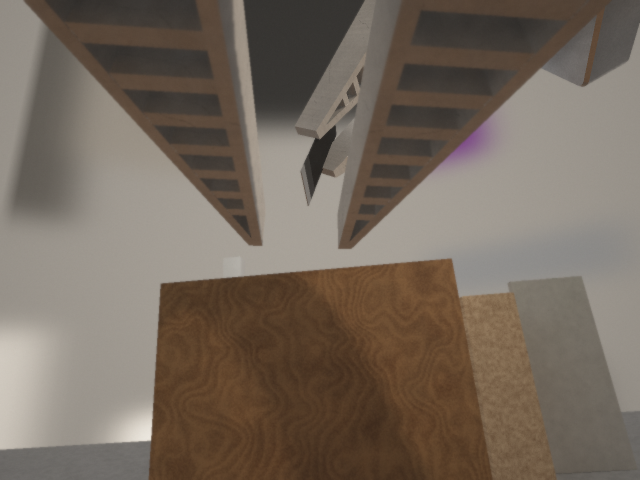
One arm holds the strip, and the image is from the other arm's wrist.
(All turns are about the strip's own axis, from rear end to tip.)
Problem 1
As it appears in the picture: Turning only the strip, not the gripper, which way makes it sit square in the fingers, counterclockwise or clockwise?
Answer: Counterclockwise
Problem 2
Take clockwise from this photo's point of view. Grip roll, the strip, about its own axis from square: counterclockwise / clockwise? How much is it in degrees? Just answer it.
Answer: Clockwise, 13°
